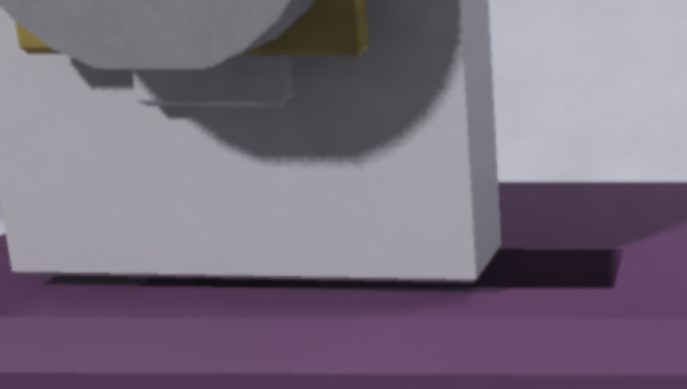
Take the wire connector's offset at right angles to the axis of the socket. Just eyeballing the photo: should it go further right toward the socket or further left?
It should go further right.
